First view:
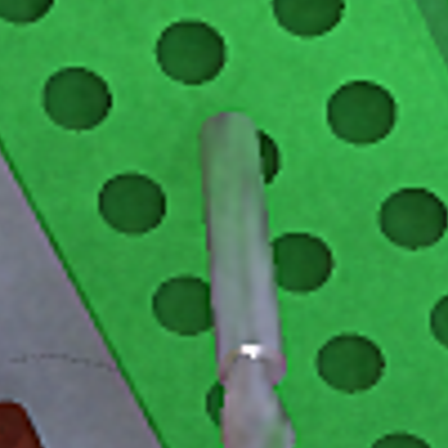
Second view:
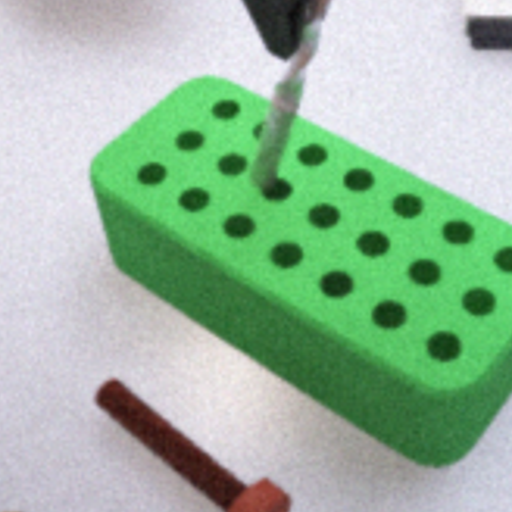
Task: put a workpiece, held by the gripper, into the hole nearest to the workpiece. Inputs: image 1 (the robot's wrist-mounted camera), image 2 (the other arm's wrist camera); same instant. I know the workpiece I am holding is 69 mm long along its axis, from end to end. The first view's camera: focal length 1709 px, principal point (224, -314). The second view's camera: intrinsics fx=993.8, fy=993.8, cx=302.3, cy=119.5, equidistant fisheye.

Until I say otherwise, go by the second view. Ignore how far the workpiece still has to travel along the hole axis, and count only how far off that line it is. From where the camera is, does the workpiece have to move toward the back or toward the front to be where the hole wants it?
front

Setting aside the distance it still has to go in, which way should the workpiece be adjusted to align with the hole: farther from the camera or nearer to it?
Nearer

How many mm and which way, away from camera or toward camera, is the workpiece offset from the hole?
3 mm away from the camera.

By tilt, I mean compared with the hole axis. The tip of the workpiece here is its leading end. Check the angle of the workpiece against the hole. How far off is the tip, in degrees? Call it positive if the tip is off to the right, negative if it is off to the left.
-12°

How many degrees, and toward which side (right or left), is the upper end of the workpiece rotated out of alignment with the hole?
12° to the right

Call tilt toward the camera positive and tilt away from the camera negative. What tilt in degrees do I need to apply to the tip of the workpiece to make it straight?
+10°

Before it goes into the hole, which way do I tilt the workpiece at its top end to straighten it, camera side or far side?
Far side

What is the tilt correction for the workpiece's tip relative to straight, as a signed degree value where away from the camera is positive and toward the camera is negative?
-10°

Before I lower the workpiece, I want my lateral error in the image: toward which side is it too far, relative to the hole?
The left.

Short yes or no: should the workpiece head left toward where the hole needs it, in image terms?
No
